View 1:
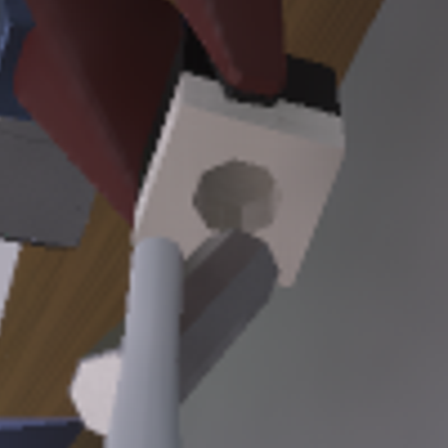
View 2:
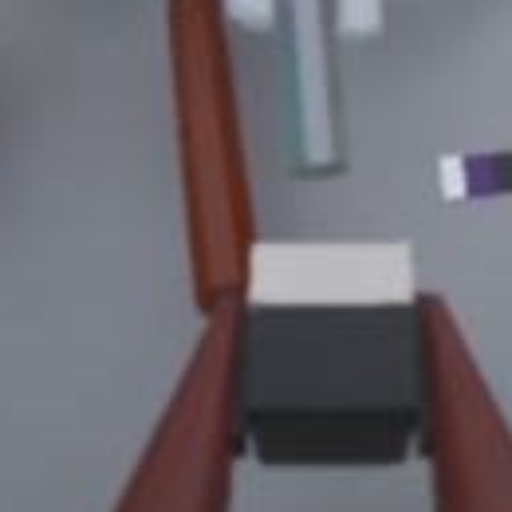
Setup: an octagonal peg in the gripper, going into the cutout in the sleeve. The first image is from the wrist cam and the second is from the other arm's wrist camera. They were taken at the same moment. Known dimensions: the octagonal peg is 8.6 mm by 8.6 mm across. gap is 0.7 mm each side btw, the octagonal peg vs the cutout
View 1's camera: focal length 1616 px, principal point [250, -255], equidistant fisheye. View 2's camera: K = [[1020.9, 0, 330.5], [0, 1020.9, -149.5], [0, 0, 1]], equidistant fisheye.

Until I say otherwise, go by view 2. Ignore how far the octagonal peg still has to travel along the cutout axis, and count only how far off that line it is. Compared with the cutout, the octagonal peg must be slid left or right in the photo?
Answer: Right

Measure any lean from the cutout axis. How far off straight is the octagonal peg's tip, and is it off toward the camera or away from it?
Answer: 21°, away from the camera

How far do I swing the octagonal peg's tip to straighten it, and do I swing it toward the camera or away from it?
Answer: 21°, toward the camera

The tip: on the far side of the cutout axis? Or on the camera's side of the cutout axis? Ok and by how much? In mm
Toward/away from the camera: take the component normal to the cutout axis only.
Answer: 0 mm

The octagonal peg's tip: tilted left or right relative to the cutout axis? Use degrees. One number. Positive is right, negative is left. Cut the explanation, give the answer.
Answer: 5

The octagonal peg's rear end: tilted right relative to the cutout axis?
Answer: no

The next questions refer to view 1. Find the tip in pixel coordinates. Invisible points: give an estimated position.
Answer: [239, 267]

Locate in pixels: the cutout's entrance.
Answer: [237, 198]

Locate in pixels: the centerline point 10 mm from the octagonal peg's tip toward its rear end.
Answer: [208, 300]

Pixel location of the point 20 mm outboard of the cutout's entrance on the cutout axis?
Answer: [238, 290]

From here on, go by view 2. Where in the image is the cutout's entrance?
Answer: [331, 280]

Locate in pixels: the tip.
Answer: [320, 172]

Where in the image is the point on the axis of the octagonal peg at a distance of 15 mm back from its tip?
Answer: [312, 77]

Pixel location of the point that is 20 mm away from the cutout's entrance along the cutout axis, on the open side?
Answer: [331, 162]

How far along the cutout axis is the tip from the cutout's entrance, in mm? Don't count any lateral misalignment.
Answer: 18 mm

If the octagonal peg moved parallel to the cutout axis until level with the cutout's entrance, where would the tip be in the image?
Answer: [319, 279]

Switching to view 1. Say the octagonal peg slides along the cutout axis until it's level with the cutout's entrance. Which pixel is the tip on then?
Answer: [238, 187]

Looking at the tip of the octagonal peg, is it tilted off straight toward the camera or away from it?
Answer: Away

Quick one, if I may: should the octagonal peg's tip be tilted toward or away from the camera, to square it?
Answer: Toward

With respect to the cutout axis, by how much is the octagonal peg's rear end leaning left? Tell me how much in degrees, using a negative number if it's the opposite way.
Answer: 18

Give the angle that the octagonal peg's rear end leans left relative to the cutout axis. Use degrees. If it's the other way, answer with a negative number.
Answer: 18
